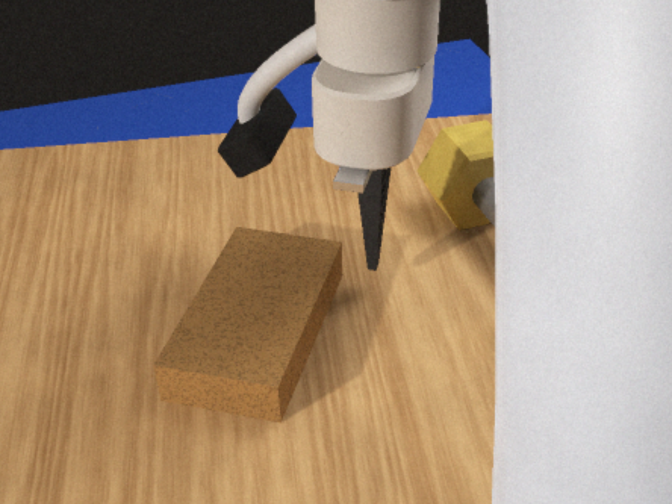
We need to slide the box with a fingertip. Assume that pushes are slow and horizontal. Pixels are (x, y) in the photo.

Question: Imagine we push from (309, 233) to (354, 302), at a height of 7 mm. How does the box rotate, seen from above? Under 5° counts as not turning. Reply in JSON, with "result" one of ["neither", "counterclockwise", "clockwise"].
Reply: {"result": "clockwise"}

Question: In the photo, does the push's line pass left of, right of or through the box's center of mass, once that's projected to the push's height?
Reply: Right of it

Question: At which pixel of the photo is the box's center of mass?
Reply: (256, 316)

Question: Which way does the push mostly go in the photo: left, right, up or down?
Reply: down
